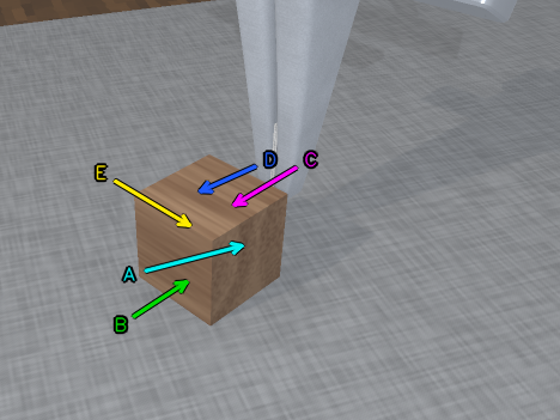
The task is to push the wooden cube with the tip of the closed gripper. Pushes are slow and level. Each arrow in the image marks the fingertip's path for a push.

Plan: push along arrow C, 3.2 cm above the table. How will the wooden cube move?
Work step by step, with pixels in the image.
The push goes from (295, 167) to (234, 204).
In the image, it goes mostly left.
The center of mass is at (209, 237). Projected to the push's height, it's at (210, 219).
The push's line passes through the center of mass.
Pushing left, through the center of mass, slides it with almost no turn.
Answer: It slides along with almost no turn.
